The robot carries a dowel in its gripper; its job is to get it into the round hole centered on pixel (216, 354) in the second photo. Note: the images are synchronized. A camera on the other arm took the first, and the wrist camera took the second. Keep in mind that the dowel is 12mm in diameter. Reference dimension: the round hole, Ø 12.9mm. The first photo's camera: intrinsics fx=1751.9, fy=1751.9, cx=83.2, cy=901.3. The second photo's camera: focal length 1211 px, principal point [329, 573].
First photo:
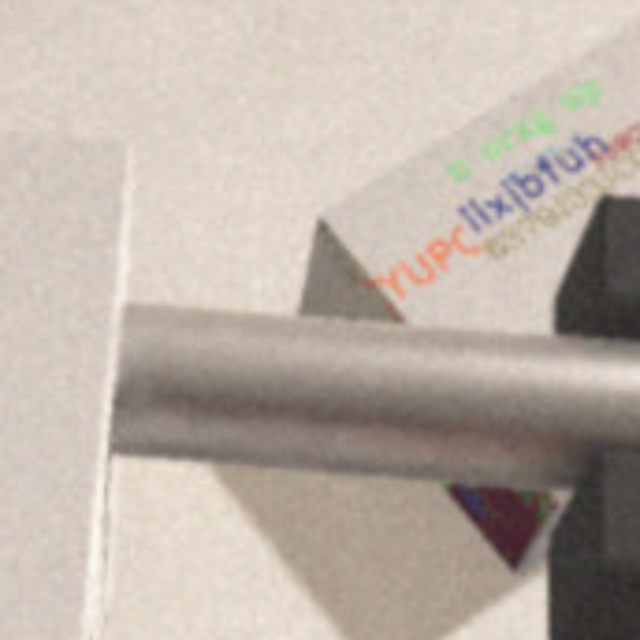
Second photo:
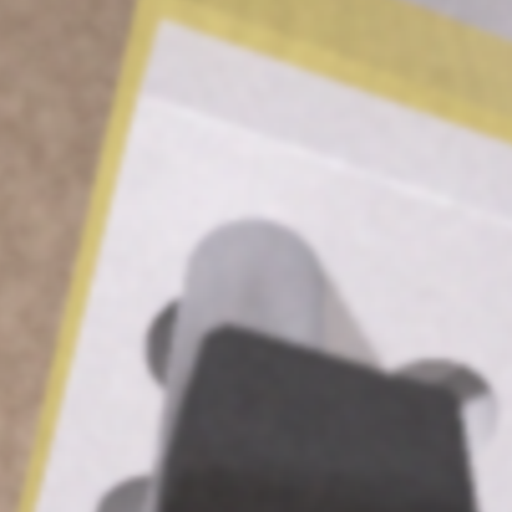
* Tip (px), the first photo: [118, 379]
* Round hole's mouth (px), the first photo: [109, 458]
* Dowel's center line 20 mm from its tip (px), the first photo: [365, 399]
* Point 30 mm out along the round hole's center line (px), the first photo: [488, 488]
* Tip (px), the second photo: [254, 284]
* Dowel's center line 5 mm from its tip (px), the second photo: [252, 313]
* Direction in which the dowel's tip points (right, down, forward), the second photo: [-0.01, -0.66, 0.75]
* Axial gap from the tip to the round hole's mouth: 0.1 mm
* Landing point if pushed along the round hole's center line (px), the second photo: [254, 283]
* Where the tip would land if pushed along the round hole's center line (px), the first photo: [116, 379]
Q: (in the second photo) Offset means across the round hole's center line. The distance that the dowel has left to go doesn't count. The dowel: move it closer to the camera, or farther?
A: Farther
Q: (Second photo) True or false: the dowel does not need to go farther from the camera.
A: False
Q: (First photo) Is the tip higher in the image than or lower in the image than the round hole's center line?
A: Higher
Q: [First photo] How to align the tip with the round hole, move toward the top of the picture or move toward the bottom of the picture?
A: Down
